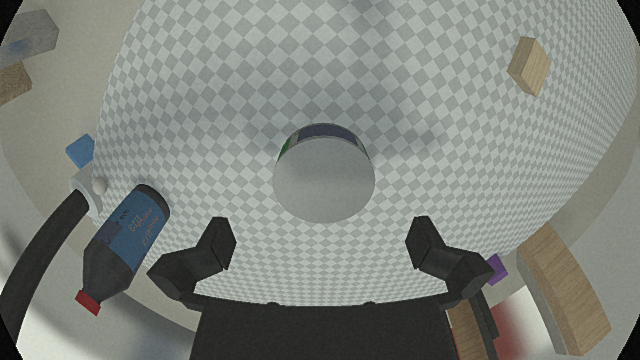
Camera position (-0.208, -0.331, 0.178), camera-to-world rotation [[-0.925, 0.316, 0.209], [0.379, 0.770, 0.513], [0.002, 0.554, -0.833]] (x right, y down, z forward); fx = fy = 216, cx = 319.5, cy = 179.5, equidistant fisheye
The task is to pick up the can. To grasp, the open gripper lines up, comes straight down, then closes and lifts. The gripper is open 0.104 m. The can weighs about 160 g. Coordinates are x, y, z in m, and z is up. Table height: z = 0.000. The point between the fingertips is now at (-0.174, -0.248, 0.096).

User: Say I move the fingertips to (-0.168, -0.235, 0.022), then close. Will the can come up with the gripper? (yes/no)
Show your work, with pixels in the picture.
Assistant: Open fingertips: (261, 179) and (378, 179)
Their height above the table: 0.022 m
Way in: clear.
The fingers overlap it by 0.013 m from their tips.
Width at the pads: 0.084 m
Once gripped, the pads press on it head-on.
Weight: about 160 g
Center of mass: (323, 175), 0.002 m horizontally from the middle of where it's gripped
The pads can hold that.
Answer: yes

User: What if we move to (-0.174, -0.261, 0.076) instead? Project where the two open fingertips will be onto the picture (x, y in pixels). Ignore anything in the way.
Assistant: (230, 192) and (396, 192)

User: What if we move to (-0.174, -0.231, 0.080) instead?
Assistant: (254, 229) and (404, 227)

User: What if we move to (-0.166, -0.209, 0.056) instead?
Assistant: (266, 227) and (389, 226)

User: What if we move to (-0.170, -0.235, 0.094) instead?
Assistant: (240, 241) and (403, 240)

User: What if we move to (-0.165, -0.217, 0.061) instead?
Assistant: (258, 226) and (388, 225)

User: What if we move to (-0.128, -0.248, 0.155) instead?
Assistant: (153, 316) and (342, 346)

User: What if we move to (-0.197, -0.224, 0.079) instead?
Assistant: (287, 227) and (433, 222)

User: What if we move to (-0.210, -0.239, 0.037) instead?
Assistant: (300, 169) and (427, 170)
